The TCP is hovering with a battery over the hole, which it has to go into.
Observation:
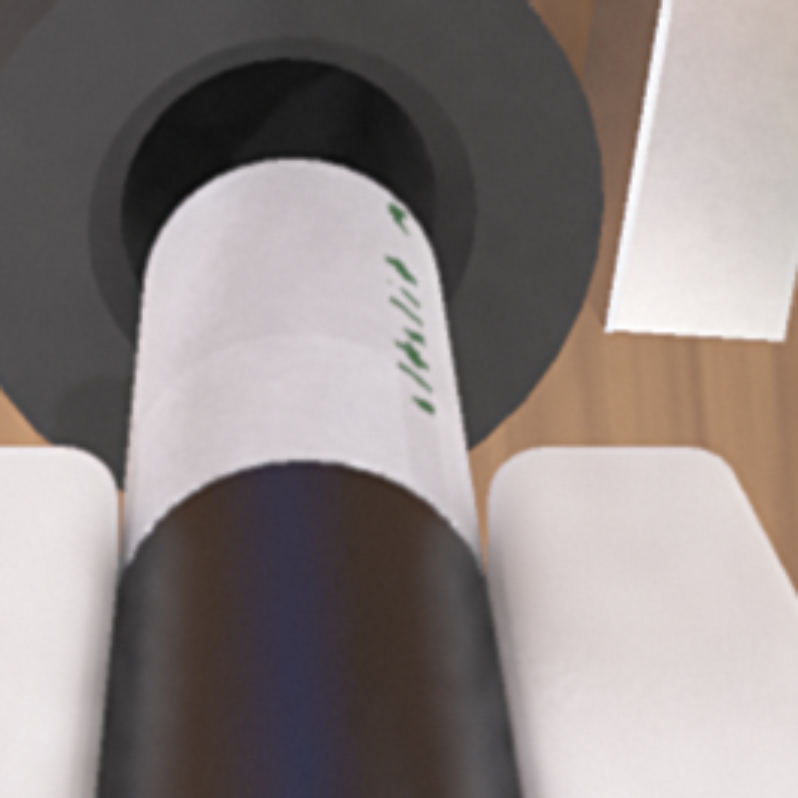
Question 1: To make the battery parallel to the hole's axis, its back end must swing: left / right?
right
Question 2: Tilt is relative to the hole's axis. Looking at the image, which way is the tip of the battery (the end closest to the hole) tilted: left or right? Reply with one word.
right
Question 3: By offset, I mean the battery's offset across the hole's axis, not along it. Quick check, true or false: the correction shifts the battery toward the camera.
True
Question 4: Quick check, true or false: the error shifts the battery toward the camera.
False
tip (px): (291, 293)
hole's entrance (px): (284, 223)
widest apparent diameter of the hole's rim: 324 px
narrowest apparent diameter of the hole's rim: 295 px
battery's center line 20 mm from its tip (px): (298, 517)
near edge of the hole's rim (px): (239, 78)
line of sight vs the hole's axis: 25°
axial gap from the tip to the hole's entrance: 2.9 mm
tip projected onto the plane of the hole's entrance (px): (283, 267)
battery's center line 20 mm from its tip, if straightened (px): (358, 512)
